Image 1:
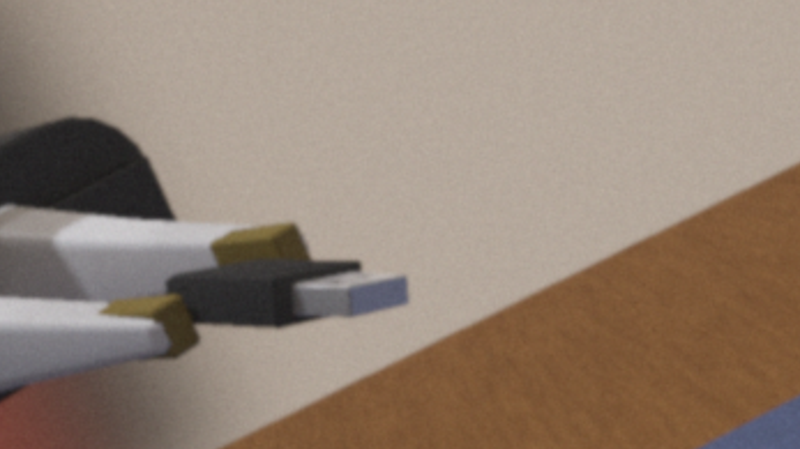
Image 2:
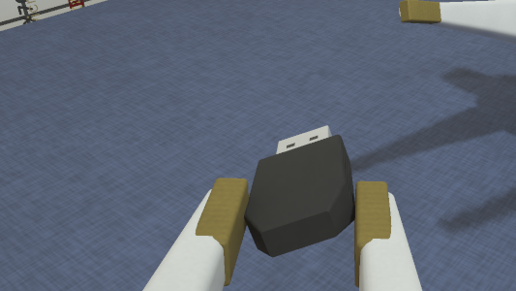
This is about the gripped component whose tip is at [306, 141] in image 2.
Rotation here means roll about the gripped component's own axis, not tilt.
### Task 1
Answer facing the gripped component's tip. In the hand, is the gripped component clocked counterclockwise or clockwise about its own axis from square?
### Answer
Clockwise
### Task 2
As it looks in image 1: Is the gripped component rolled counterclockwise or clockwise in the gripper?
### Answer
Clockwise
